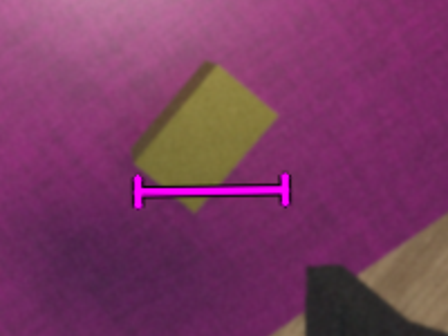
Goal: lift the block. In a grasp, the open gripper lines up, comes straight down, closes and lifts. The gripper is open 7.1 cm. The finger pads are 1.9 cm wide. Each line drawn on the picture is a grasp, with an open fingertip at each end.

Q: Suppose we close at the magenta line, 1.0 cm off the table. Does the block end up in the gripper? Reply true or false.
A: false
